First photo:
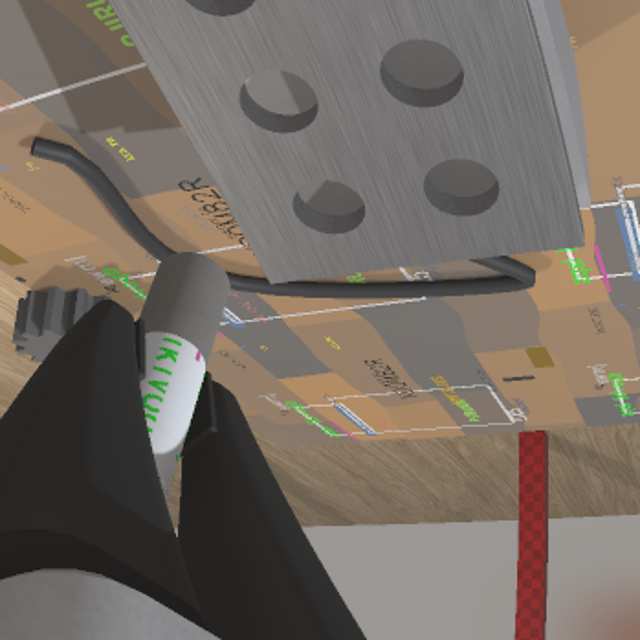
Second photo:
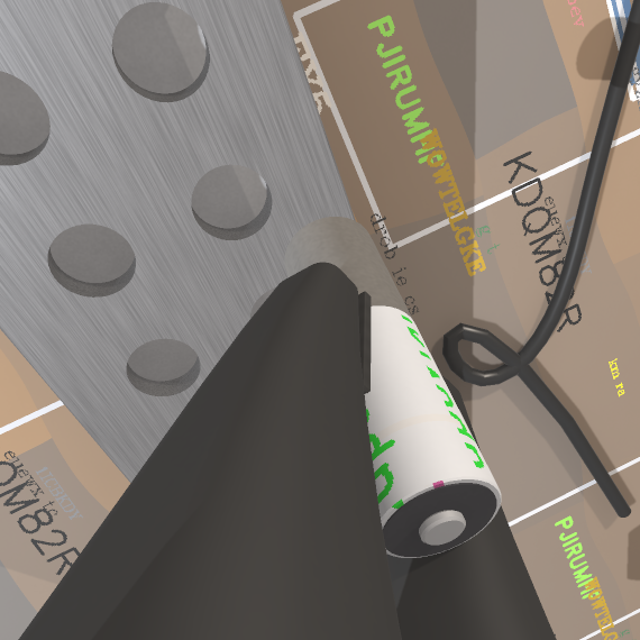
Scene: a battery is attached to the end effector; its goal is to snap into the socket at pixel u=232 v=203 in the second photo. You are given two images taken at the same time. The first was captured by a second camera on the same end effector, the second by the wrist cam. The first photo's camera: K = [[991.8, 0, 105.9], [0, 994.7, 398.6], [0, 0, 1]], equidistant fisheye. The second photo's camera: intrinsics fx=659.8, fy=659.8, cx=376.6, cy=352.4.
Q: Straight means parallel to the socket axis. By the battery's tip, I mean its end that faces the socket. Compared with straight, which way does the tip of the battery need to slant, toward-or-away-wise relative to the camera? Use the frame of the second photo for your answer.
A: Away from the camera
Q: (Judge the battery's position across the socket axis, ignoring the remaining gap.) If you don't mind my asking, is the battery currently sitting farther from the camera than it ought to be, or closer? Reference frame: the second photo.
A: closer
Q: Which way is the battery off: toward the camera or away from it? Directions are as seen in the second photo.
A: Toward the camera, 5.1 mm.
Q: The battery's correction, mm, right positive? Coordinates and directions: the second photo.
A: -12.1 mm
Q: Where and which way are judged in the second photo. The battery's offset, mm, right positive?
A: 12.1 mm
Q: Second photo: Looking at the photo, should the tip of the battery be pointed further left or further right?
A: It should be pointed further left.
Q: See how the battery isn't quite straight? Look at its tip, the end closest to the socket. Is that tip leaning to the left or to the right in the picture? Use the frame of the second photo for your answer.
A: Right
